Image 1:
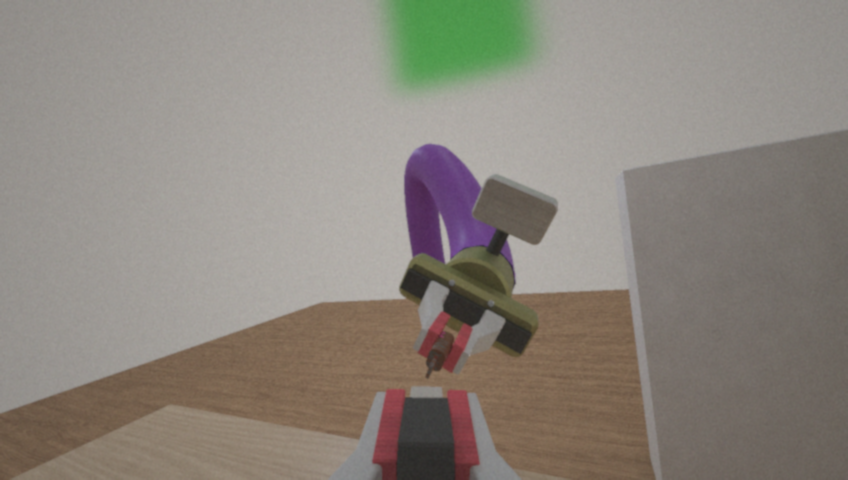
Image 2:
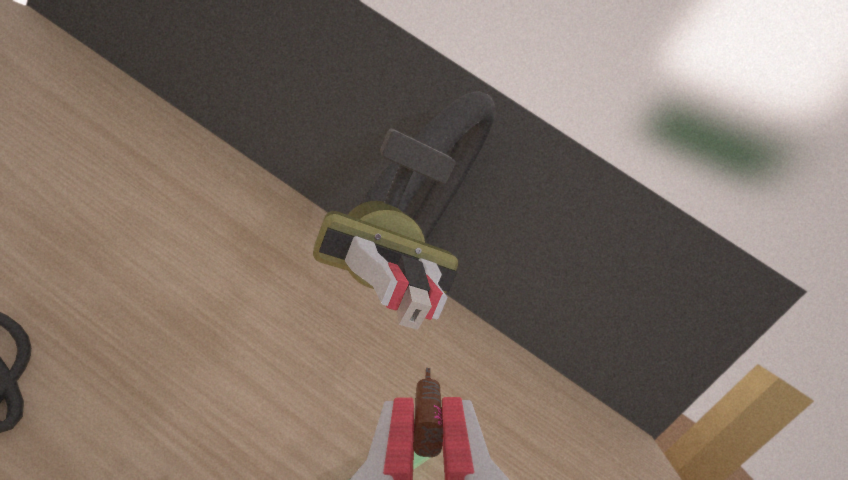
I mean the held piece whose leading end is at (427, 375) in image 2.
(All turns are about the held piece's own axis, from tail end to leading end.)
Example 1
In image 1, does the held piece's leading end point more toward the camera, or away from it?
Toward

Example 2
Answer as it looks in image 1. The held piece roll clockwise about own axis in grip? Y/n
No
